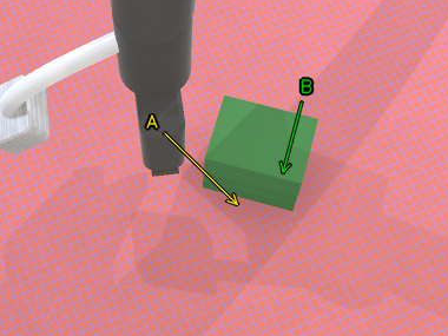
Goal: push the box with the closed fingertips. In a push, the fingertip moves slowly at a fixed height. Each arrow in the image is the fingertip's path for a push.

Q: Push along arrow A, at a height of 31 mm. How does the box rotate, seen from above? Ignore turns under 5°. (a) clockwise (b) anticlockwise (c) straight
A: b
